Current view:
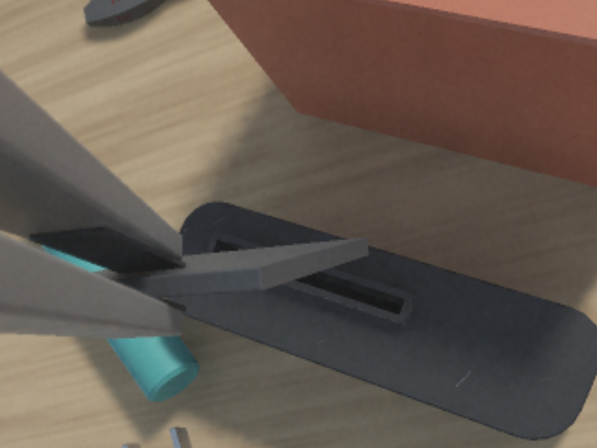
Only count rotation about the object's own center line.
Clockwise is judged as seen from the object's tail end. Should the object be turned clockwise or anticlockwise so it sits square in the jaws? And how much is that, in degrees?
1 degree anticlockwise
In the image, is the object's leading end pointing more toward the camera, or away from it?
away
